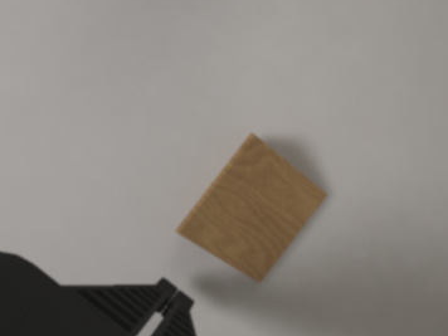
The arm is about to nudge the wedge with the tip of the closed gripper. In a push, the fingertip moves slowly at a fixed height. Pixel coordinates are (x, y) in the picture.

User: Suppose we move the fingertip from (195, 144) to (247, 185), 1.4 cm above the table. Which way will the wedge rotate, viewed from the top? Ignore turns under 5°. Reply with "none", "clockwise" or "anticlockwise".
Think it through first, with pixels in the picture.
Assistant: In the picture, it goes mostly right.
The center of mass is at (246, 203).
The push's line passes above the center of mass.
Pushing right, above the center of mass, turns it clockwise.
Answer: clockwise
